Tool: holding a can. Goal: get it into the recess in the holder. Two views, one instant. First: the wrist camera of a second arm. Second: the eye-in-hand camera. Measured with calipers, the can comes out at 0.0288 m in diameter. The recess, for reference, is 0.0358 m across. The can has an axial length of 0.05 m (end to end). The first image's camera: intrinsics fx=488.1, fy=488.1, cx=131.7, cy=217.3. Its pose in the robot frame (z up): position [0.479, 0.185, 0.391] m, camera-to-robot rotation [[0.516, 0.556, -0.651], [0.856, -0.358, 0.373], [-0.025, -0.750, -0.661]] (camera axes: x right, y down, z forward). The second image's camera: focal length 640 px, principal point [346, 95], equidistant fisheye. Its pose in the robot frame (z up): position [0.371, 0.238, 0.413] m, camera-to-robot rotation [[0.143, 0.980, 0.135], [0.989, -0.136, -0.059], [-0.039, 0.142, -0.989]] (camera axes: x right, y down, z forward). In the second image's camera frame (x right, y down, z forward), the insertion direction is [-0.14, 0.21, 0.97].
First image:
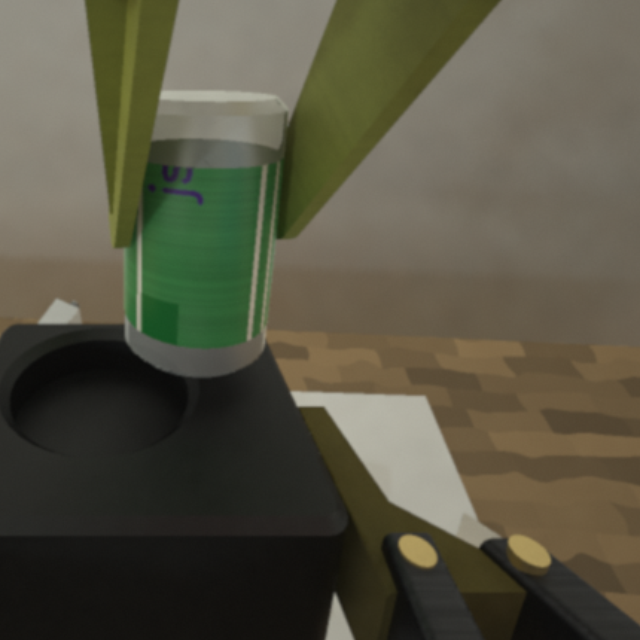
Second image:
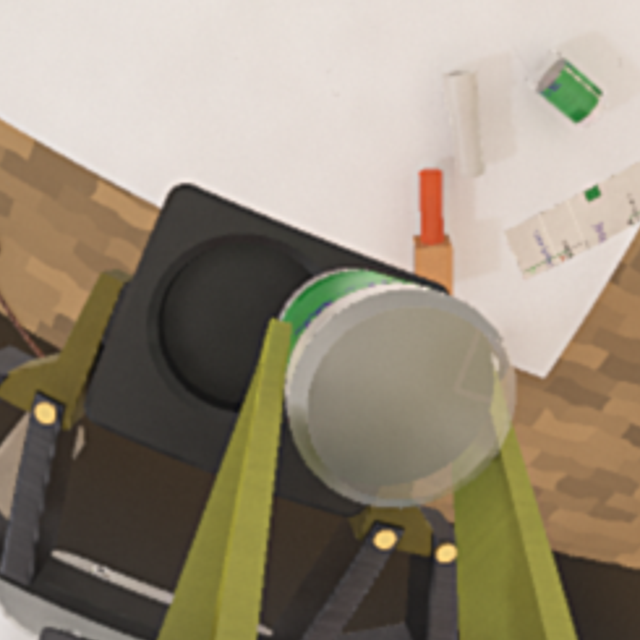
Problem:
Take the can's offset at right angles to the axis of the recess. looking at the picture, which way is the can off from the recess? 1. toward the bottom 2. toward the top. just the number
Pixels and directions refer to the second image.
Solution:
1
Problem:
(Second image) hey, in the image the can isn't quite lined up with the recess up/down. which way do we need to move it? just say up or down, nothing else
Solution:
up
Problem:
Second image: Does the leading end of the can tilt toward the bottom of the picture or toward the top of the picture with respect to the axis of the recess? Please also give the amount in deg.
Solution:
0°
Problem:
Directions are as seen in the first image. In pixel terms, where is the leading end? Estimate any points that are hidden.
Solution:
[193, 340]
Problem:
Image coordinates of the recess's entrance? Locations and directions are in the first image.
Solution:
[99, 380]
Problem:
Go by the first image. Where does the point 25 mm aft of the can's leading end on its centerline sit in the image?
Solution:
[198, 228]
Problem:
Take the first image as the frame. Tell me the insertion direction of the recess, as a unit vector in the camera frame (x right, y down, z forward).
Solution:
[0.00, 0.95, 0.32]
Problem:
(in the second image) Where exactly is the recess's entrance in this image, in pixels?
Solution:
[244, 331]
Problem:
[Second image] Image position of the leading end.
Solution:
[349, 341]
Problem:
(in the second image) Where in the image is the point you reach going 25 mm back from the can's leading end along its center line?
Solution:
[372, 366]
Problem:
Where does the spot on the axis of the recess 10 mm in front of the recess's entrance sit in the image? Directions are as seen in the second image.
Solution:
[243, 339]
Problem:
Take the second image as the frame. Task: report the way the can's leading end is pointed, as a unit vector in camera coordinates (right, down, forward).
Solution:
[-0.14, 0.21, 0.97]
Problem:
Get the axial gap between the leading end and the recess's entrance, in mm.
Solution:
5.2
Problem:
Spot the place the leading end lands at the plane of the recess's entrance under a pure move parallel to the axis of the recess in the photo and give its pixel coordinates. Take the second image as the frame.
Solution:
[345, 337]
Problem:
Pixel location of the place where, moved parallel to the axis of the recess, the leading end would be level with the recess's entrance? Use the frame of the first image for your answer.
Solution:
[192, 361]
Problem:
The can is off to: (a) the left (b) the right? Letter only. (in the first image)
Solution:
b
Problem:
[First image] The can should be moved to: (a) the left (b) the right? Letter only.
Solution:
a
